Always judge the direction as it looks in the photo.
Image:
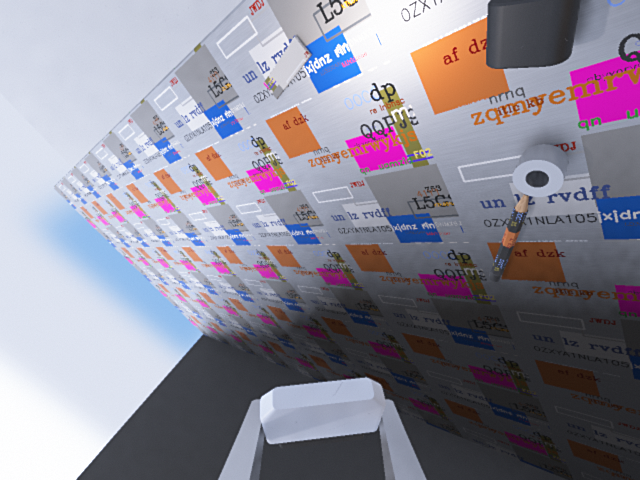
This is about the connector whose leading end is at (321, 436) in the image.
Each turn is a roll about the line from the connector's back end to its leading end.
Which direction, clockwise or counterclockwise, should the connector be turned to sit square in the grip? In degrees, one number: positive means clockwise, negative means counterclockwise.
+6
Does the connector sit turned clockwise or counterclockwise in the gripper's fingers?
Counterclockwise
